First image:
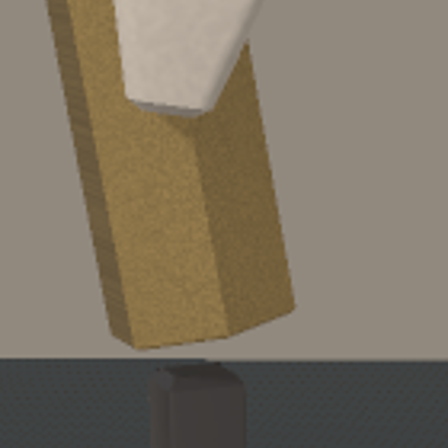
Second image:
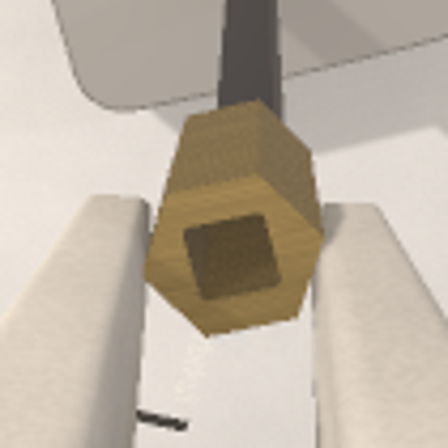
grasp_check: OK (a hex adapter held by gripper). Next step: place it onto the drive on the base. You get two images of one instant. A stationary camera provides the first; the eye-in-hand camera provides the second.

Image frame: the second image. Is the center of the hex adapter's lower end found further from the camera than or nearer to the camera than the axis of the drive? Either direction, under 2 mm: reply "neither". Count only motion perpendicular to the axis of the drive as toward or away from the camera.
neither

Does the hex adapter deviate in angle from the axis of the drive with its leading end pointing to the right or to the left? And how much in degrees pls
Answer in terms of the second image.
0.4° right

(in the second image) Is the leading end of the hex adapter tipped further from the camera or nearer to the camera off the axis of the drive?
Further
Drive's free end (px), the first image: (196, 370)
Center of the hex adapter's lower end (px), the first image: (202, 325)
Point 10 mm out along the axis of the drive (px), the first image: (193, 245)
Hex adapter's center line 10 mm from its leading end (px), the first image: (179, 201)
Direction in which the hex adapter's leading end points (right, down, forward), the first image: [0.22, 0.94, 0.27]
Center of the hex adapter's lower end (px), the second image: (238, 166)
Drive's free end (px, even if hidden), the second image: (250, 147)
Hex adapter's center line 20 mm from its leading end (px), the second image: (234, 222)
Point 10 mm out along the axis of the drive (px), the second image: (250, 185)
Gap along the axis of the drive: 0.38 cm
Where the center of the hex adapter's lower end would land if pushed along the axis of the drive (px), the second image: (238, 152)
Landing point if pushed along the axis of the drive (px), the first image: (204, 372)
